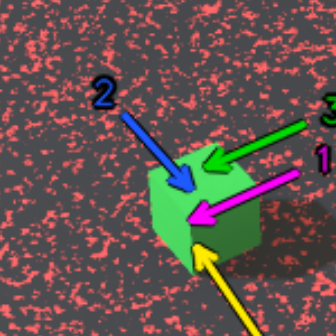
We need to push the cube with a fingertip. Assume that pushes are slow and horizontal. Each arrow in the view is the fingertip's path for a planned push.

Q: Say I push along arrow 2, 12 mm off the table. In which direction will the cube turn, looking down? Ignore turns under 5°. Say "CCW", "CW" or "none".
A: none
